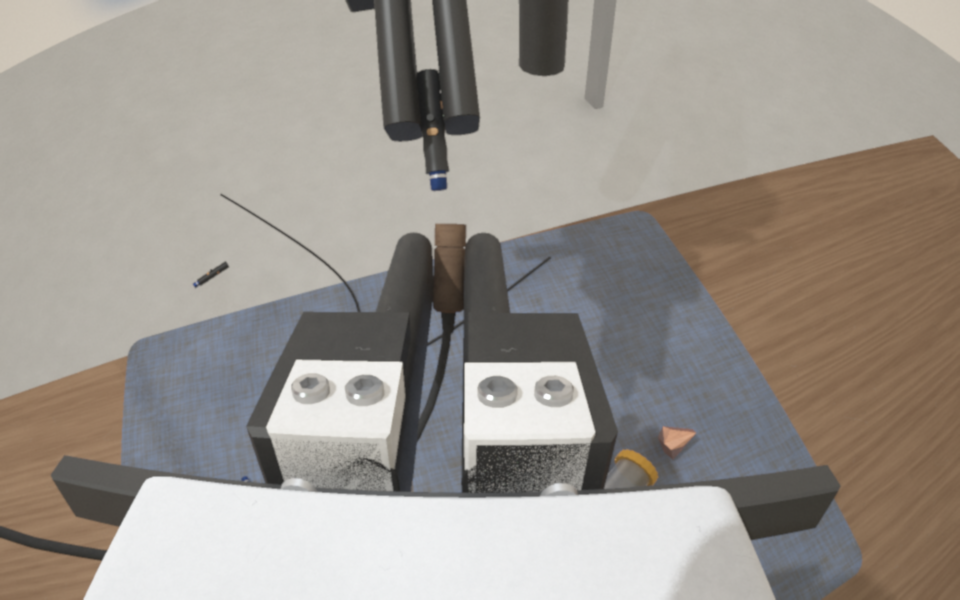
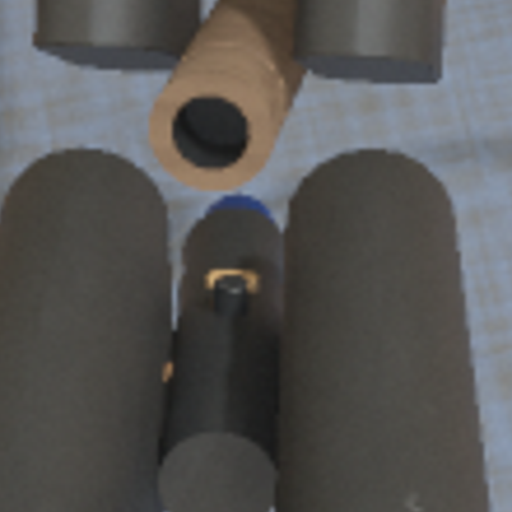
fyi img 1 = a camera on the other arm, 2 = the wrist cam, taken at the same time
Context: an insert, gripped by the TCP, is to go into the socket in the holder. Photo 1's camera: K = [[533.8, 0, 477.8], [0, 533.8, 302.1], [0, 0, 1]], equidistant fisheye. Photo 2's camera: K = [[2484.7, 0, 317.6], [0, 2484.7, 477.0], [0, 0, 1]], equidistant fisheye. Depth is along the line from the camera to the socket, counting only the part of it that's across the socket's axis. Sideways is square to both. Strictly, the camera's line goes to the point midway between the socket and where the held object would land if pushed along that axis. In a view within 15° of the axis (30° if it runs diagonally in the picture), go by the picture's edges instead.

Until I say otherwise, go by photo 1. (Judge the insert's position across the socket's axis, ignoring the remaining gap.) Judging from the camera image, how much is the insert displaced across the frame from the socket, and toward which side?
3.4 mm toward the left
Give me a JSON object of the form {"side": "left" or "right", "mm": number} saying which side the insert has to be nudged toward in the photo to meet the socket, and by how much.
{"side": "right", "mm": 3.4}
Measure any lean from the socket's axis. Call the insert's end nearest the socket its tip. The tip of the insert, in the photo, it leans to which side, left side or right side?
right
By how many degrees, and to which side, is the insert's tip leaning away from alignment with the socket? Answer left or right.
7.7 degrees, right
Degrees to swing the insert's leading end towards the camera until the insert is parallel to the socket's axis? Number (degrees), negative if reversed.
-1.2
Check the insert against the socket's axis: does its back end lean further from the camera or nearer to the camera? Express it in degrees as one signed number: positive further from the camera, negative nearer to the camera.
1.2
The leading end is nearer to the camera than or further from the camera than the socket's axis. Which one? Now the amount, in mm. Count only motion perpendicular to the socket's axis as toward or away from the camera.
Further, 2.9 mm
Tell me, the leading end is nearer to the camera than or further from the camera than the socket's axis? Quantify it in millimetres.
Further, 2.9 mm
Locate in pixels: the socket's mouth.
(450, 224)
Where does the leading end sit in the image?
(439, 189)
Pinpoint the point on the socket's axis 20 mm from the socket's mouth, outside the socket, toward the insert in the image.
(453, 152)
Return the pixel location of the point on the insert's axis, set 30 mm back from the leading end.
(429, 88)
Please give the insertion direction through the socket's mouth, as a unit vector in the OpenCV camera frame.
[-0.03, 0.99, 0.10]
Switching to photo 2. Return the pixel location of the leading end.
(238, 225)
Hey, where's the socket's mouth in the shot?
(210, 132)
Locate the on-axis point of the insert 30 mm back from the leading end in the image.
(221, 439)
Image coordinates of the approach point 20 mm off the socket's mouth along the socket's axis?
(153, 242)
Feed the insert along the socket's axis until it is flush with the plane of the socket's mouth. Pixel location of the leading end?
(261, 173)
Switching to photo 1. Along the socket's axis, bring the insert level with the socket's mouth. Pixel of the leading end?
(438, 224)
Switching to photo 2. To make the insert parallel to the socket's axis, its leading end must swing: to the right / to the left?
Right
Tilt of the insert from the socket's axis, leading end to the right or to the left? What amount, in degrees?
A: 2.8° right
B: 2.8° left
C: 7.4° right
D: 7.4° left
D
